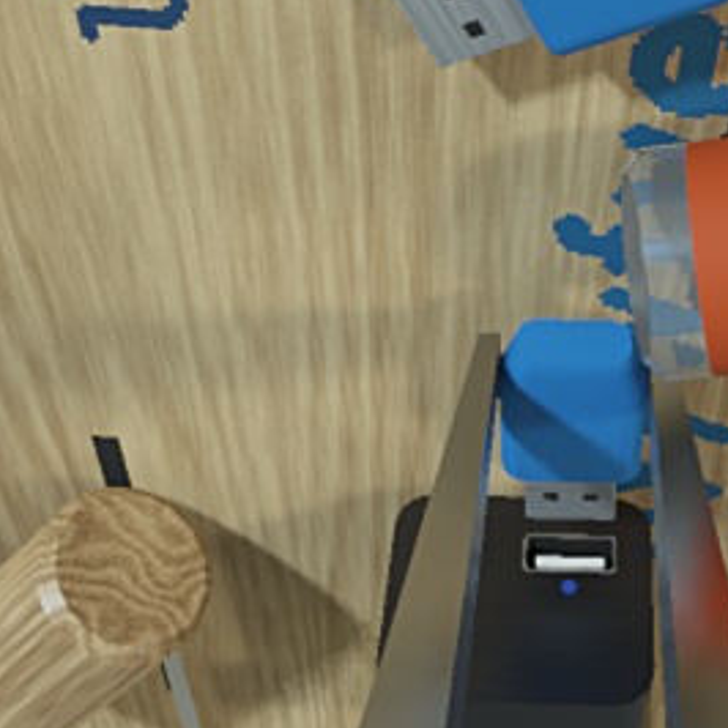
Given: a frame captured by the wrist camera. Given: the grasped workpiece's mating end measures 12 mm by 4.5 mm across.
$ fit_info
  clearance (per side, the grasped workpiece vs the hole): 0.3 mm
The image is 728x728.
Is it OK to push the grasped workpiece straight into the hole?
Yes. It's lined up and straight, so slide it straight in.
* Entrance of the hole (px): (570, 553)
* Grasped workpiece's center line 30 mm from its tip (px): (573, 371)
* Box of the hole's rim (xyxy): [525, 536, 614, 570]
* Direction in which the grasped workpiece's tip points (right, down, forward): [-0.02, 0.72, 0.69]
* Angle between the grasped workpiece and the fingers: 69.6°
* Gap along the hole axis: 13 mm
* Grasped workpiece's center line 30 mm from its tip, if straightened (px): (573, 371)
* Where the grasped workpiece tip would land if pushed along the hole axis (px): (569, 553)
